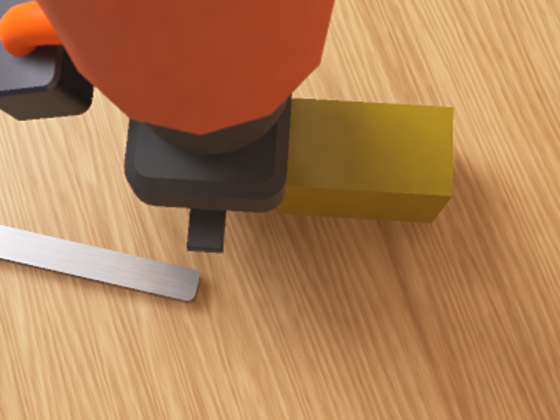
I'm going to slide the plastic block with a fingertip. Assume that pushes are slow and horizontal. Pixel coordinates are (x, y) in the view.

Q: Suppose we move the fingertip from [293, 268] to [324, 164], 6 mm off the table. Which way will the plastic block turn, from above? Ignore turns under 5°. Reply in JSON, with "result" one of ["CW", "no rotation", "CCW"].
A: {"result": "CW"}
